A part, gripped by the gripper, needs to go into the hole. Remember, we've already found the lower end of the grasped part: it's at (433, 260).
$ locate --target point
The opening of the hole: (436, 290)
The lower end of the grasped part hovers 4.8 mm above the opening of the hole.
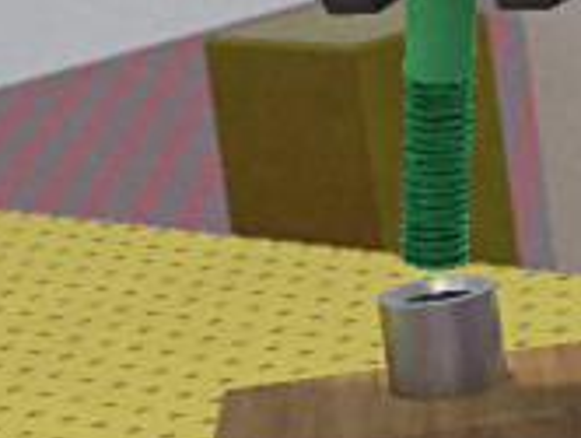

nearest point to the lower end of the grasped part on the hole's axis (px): (430, 249)
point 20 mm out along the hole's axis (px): (412, 119)
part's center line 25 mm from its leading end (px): (440, 47)
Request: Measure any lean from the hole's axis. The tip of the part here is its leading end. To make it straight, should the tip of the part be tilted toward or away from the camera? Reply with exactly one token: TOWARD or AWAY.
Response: TOWARD
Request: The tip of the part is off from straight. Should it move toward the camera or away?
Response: toward
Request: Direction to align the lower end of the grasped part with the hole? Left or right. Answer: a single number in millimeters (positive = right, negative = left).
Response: -0.2
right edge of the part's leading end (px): (467, 260)
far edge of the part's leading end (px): (432, 249)
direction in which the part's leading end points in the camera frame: [-0.04, 0.96, 0.27]
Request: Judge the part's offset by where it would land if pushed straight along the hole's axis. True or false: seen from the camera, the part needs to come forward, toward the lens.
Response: False
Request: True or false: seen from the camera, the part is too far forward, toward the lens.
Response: True
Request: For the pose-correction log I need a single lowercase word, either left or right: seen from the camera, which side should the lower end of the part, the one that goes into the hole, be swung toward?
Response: right
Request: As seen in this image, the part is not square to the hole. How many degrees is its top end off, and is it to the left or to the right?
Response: 9 degrees, to the right
